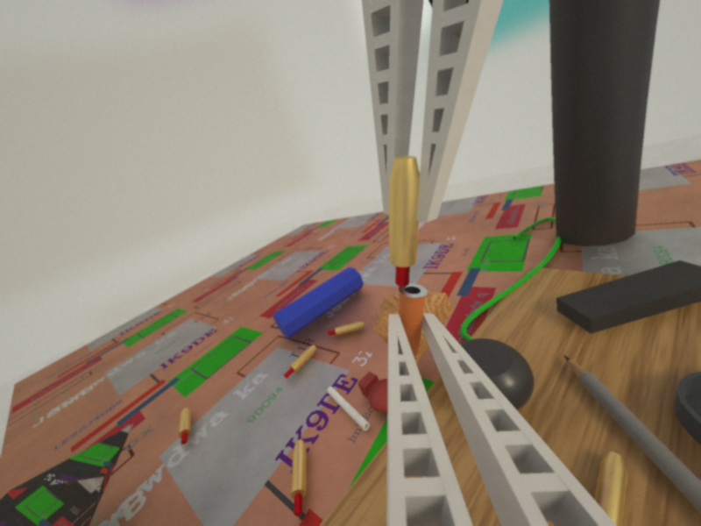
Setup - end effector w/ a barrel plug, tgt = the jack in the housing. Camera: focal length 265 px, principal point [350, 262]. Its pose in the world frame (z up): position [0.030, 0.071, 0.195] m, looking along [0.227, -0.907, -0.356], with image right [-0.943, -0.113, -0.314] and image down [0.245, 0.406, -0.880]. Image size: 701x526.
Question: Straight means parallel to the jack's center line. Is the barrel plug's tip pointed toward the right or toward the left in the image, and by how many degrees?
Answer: Toward the right, 2°
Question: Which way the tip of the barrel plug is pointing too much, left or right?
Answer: It points too much to the right.
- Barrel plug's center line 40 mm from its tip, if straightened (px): [410, 180]
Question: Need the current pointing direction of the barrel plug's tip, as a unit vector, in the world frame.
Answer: [0.25, -0.09, -0.96]
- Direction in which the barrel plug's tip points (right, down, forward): [0.07, 0.87, 0.48]
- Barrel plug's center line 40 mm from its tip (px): [404, 182]
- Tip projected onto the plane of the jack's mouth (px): [402, 286]
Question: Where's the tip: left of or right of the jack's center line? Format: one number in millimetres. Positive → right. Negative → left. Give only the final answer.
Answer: -4
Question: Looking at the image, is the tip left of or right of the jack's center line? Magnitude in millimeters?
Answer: Left, 4 mm
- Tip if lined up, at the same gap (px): [412, 288]
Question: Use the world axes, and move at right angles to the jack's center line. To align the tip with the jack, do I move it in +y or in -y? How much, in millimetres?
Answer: +y, 3 mm
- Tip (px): [402, 284]
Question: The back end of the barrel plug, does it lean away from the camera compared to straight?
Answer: No
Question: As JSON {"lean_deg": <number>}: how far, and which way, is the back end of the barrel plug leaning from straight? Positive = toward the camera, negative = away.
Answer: {"lean_deg": 6}
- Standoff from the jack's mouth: 1 mm
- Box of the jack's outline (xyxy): [404, 286, 420, 294]
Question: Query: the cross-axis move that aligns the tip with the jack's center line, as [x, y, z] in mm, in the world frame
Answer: [-3.7, 3.0, -1.2]
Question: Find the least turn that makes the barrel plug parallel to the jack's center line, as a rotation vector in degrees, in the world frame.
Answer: [5, -3, 2]
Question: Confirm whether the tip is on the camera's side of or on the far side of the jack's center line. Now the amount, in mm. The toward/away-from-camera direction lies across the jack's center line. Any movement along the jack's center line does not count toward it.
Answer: Far side, 2 mm
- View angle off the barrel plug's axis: 56°
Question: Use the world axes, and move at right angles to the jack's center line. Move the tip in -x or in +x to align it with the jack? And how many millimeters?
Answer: -x, 4 mm
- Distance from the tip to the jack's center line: 5 mm
